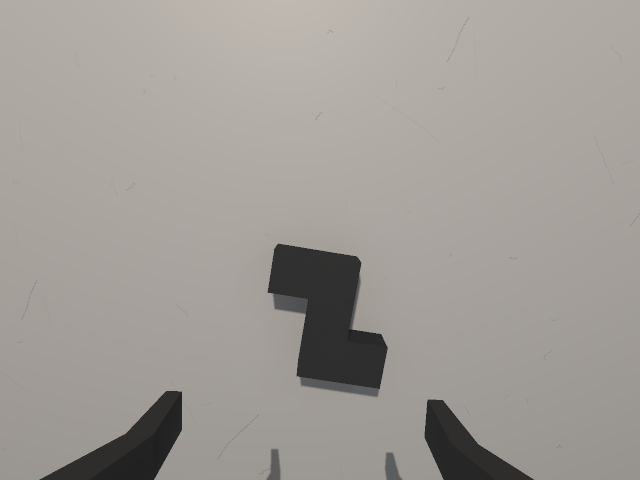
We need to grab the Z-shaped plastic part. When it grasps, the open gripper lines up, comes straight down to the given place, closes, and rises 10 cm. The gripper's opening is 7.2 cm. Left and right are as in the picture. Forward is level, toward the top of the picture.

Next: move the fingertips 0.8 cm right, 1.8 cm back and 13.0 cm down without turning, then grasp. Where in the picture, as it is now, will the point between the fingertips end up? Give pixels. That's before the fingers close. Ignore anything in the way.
(322, 323)

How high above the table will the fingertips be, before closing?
2.9 cm

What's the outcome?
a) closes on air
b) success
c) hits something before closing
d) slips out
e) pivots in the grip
a

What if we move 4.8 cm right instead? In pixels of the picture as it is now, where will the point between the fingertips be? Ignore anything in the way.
(466, 413)

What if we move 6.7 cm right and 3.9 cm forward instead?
(537, 283)

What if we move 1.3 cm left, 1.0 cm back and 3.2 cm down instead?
(272, 390)

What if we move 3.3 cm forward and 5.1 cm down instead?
(307, 269)

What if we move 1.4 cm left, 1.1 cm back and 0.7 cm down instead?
(261, 434)

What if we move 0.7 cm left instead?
(280, 414)
